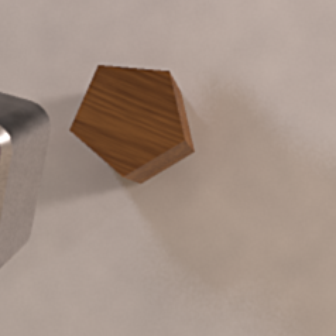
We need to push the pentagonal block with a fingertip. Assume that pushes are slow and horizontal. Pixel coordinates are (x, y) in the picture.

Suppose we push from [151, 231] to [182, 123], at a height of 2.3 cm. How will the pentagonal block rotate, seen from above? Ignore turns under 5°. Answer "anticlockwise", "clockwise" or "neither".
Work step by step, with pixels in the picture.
In the picture, it goes mostly up.
The center of mass is at [138, 124].
The push's line passes right of the center of mass.
Pushing up, right of the center of mass, turns it counterclockwise.
Answer: anticlockwise
